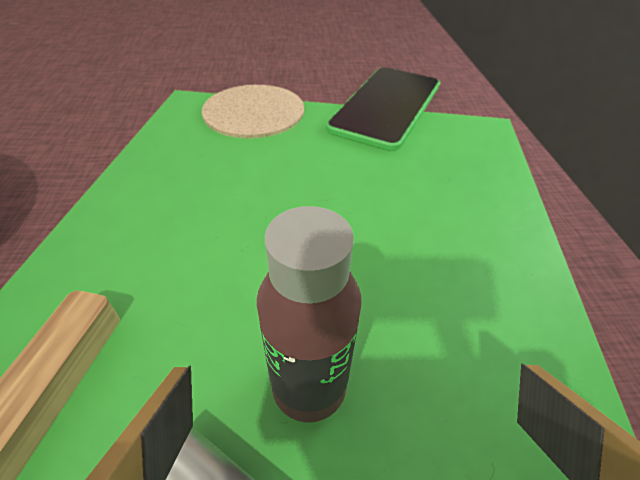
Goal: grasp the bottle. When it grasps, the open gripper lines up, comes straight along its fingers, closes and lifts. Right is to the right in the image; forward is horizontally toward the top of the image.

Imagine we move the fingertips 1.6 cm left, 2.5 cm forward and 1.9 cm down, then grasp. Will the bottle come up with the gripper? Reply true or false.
true

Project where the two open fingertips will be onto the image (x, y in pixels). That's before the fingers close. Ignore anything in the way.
(175, 348) and (436, 347)

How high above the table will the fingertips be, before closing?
6.0 cm

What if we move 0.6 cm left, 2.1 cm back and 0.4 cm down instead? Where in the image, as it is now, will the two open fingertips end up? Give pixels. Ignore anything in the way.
(158, 477) and (519, 472)

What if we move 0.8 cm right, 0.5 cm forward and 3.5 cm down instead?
(236, 418) and (499, 416)
